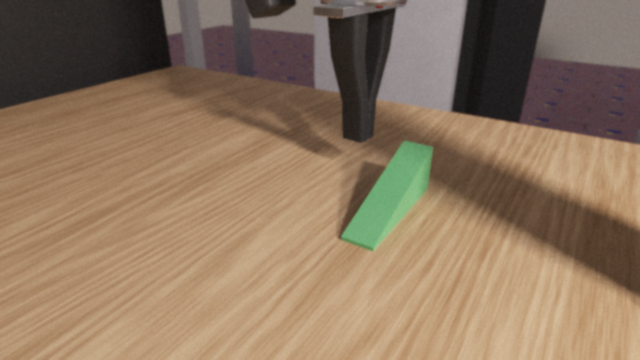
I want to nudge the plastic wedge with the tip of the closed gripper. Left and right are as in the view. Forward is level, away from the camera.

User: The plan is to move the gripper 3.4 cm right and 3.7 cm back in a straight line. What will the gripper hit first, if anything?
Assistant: The plastic wedge
